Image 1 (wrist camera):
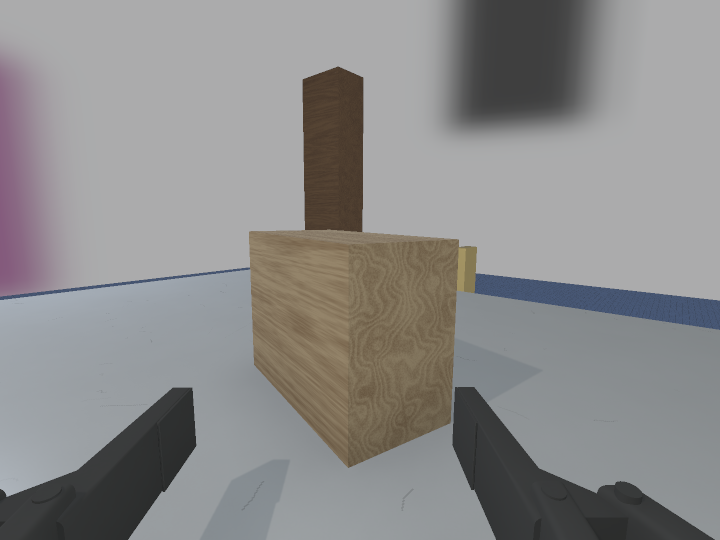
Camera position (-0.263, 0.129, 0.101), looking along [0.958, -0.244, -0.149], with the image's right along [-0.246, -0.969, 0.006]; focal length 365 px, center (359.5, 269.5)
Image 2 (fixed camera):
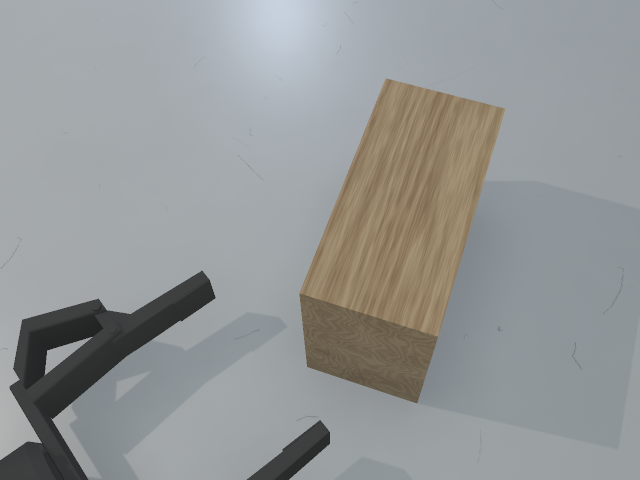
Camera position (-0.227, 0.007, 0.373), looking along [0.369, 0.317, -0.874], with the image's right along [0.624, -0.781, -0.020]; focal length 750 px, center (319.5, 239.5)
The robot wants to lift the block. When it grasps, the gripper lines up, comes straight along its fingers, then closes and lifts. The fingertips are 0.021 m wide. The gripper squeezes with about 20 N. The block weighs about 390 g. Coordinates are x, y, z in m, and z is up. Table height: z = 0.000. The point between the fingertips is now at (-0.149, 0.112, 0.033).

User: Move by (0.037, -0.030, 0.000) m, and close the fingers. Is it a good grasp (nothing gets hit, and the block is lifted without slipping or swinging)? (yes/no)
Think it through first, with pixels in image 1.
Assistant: Open fingertips: (280, 365) and (472, 365)
Their height above the table: 0.033 m
Way in: clear.
The fingers overlap it by 0.025 m from their tips.
They meet a corner or a slope.
That's too steep for friction to hold.
Answer: no
